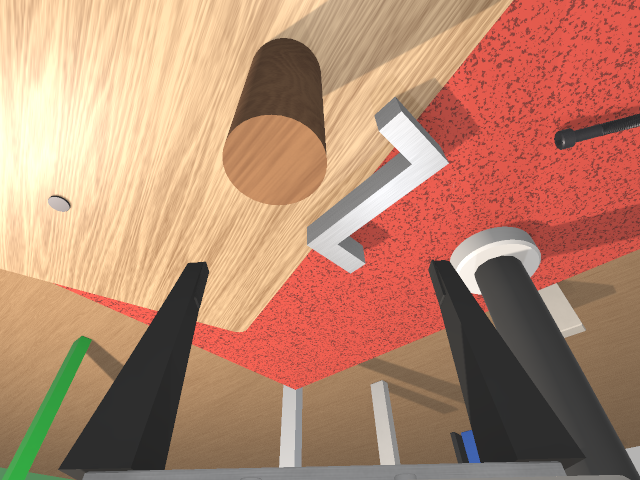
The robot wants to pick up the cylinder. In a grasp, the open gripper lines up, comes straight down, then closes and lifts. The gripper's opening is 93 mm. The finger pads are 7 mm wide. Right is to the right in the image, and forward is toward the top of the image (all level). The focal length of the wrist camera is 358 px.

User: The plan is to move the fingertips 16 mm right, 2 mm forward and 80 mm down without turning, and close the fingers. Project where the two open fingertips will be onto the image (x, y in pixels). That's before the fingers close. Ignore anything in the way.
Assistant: (263, 159) and (424, 159)

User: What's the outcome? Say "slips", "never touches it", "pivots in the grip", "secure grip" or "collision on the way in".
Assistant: collision on the way in

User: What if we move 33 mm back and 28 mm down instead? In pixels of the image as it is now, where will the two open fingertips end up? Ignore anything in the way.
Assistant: (231, 267) and (404, 266)

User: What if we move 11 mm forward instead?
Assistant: (201, 248) and (435, 246)

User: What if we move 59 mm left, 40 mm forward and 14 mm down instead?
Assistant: (28, 168) and (285, 168)

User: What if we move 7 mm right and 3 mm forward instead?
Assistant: (223, 261) and (447, 260)

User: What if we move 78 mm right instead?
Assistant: (395, 263) and (612, 261)

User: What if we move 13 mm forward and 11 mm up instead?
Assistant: (194, 265) and (443, 263)

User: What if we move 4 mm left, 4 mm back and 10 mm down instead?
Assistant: (204, 255) and (412, 253)

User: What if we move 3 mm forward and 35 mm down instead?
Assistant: (221, 208) and (413, 207)
